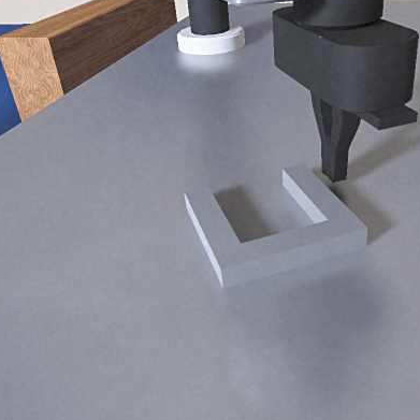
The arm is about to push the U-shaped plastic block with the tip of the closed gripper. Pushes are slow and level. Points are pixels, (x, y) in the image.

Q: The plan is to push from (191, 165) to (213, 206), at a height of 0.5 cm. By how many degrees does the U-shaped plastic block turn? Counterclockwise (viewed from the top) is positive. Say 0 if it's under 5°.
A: 10
